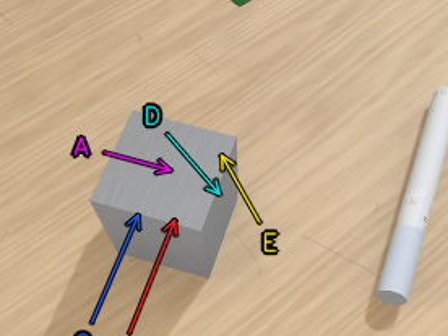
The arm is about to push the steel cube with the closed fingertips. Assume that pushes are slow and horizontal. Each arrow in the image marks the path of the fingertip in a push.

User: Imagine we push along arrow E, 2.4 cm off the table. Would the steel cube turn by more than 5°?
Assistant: Yes

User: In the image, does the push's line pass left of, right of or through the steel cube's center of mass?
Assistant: Right of it

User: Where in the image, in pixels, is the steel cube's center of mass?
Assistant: (172, 198)

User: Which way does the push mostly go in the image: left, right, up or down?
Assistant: up
